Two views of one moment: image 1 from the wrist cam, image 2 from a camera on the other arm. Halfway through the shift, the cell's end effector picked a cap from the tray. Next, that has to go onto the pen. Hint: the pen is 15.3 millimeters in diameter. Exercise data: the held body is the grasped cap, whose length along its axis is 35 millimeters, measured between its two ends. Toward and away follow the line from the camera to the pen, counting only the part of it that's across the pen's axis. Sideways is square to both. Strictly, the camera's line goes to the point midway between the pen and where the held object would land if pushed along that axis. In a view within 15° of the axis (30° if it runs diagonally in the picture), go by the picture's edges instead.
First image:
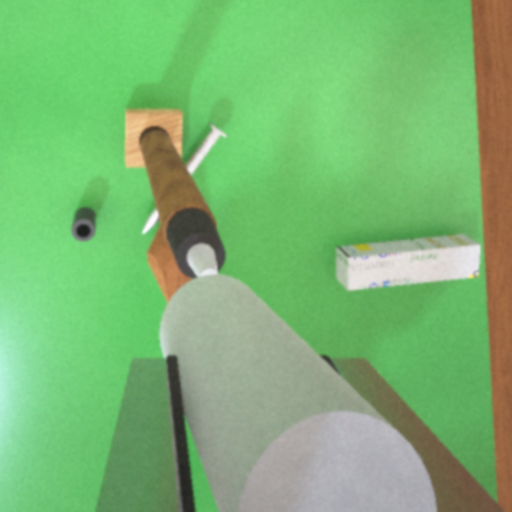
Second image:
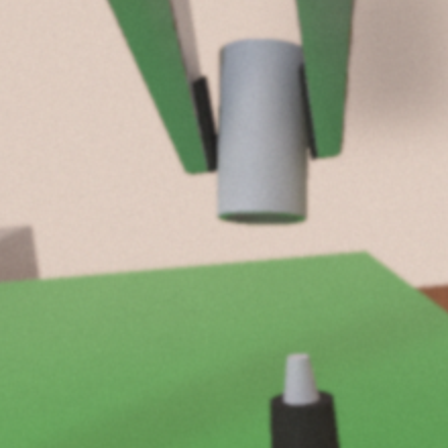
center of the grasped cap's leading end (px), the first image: (213, 330)
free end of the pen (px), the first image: (209, 277)
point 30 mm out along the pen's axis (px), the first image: (251, 382)
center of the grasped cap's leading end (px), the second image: (262, 219)
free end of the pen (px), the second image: (298, 356)
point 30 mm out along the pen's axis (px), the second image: (286, 212)
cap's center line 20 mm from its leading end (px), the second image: (263, 124)
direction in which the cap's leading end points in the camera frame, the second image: [-0.02, 1.00, 0.02]
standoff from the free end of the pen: 28.3 mm
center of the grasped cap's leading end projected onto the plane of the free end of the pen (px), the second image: (273, 348)
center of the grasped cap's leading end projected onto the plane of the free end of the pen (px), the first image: (183, 244)
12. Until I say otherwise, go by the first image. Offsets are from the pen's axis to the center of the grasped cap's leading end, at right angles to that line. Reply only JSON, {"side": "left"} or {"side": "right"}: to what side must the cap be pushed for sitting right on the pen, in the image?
{"side": "right"}
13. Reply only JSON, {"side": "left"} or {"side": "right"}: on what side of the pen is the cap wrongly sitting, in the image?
{"side": "left"}
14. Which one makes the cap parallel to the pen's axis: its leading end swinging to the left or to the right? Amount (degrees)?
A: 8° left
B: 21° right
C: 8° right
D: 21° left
C
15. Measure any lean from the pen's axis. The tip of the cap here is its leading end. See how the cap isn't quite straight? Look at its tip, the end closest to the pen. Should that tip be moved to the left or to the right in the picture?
Right
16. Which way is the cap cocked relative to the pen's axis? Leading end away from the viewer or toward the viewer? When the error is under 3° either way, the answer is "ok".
away
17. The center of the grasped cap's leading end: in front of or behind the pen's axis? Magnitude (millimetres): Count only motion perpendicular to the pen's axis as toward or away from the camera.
10.8 mm in front
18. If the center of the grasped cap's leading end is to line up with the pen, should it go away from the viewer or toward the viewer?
away
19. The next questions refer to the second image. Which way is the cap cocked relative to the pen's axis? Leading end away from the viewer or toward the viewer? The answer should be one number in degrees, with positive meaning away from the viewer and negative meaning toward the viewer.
-13
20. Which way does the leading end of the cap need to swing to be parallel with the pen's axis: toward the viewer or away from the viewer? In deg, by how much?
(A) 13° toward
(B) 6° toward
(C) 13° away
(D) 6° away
C
